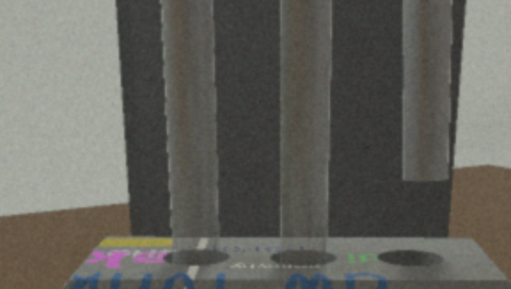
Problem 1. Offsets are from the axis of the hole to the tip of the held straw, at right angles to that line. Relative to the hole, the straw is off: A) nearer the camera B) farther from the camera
B
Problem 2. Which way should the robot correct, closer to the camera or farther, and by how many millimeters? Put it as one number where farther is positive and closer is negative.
-9.6 mm
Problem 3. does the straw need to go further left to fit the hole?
yes
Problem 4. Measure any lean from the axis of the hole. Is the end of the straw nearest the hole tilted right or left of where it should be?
right
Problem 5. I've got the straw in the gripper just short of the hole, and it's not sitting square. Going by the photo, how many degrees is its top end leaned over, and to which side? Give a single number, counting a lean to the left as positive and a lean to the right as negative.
3°
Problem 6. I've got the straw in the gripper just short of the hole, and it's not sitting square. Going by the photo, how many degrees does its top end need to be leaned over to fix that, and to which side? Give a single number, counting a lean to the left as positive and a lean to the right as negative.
-3°
